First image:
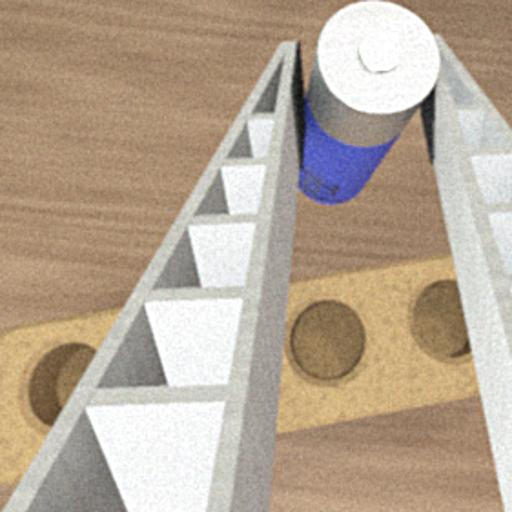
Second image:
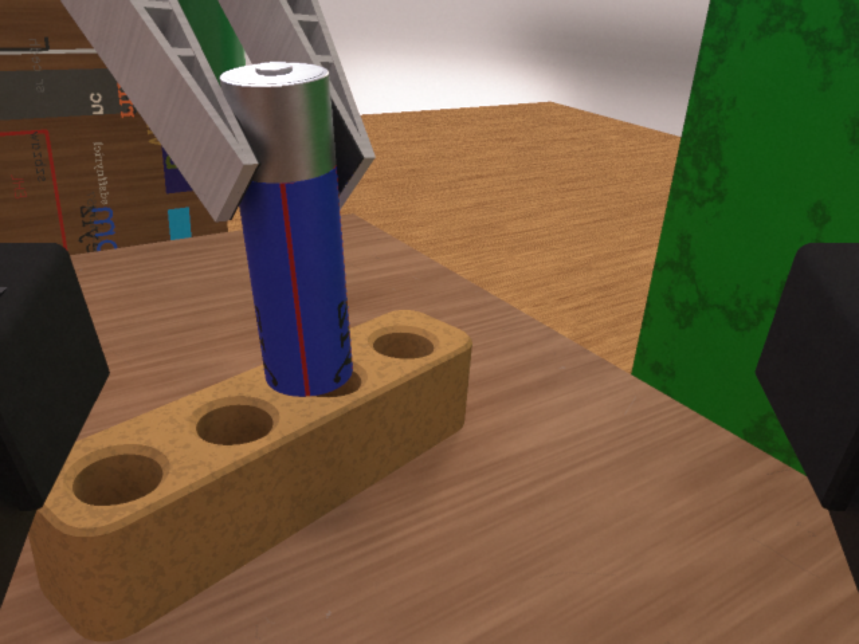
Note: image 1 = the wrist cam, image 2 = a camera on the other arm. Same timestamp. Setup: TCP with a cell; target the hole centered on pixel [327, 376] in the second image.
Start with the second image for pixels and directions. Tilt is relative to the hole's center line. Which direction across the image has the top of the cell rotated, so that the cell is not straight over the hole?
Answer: Left
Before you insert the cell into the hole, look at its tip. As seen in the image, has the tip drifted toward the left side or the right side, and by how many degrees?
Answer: The right side, 5 degrees
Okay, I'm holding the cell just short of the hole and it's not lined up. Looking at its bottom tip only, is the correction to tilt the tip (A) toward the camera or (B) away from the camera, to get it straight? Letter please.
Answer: A
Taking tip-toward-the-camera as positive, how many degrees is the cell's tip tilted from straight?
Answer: -3 degrees
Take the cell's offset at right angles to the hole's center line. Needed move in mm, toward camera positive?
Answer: -60.1 mm
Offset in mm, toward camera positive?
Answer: 60.1 mm
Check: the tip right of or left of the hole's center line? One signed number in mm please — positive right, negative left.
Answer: -5.1
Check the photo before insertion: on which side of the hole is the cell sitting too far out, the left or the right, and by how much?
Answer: The left, 5.1 mm
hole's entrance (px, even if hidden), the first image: (200, 361)
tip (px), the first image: (330, 166)
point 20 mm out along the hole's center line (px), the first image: (186, 361)
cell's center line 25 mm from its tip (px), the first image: (343, 137)
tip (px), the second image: (309, 372)
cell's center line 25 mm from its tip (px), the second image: (298, 279)
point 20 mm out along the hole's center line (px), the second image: (328, 322)
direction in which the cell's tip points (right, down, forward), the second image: [0.02, 0.86, 0.51]
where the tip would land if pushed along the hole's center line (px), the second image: (310, 492)
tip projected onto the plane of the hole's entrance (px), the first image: (328, 197)
